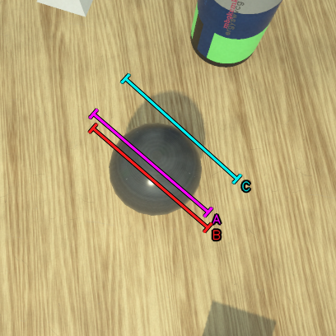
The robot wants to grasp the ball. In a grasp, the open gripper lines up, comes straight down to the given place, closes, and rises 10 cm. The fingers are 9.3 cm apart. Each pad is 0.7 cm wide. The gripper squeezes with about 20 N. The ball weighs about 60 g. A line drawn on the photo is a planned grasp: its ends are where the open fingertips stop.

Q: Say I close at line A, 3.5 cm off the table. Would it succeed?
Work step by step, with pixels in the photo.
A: Open fingertips: [93, 113] and [208, 212]
Way in: clear.
The fingers overlap it by 2.2 cm from their tips.
Width at the pads: 5.5 cm
Once gripped, the pads press on it about 10° from head-on.
Weight: about 60 g
Center of mass: [155, 169], 0.1 cm horizontally from the middle of where it's gripped
The pads can hold that.
Answer: Yes
